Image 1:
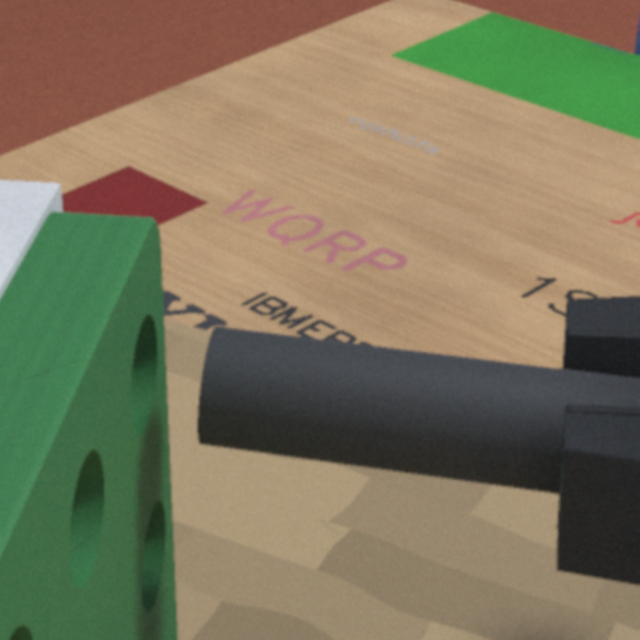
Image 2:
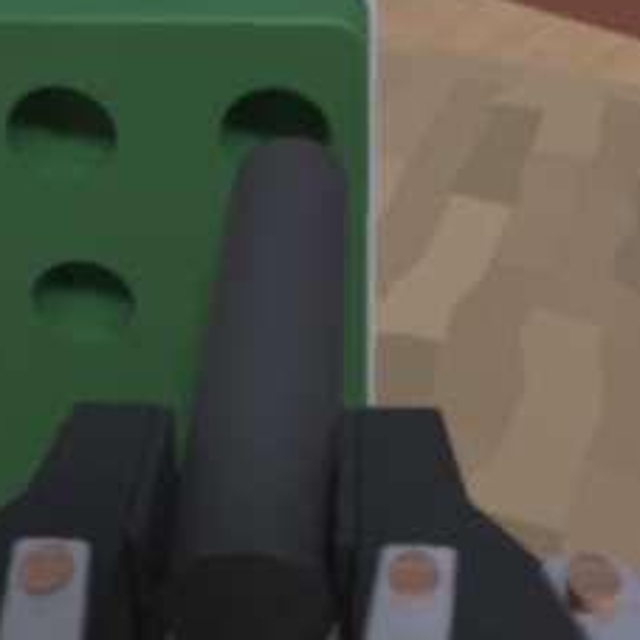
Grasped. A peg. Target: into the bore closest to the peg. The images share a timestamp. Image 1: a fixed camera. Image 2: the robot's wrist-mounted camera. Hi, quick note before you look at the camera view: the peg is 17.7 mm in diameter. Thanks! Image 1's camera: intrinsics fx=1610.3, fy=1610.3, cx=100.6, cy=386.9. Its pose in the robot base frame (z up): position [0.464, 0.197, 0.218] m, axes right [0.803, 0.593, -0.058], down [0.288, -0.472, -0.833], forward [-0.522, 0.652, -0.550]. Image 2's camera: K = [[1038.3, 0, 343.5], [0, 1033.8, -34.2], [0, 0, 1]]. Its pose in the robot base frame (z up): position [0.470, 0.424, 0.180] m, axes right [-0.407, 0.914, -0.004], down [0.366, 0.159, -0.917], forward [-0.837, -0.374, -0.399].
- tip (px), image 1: (208, 385)
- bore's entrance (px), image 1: (144, 375)
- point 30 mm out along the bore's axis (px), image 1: (349, 392)
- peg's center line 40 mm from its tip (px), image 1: (483, 421)
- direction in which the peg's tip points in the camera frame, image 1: [-0.97, -0.13, 0.20]
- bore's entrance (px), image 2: (275, 136)
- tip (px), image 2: (291, 184)
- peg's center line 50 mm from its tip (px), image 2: (261, 474)
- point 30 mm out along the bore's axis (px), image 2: (256, 259)
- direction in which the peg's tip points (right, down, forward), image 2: [0.02, -0.45, 0.89]
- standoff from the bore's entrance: 8.9 mm
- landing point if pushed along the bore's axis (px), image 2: (295, 151)
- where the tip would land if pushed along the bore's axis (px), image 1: (149, 380)
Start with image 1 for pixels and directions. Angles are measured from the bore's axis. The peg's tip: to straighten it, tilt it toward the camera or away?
Away, by 2°.
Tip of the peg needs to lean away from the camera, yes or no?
Yes
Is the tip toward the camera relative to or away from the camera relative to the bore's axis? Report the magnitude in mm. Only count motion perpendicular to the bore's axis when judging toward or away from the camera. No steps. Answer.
away, 4.2 mm
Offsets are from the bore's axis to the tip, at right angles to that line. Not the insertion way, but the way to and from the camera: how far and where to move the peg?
4.2 mm closer to the camera
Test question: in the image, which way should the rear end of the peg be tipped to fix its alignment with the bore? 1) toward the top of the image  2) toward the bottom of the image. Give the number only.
1
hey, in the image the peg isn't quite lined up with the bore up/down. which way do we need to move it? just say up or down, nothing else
up
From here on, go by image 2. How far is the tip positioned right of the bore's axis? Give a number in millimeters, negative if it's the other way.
3.5
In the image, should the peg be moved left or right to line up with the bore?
Left
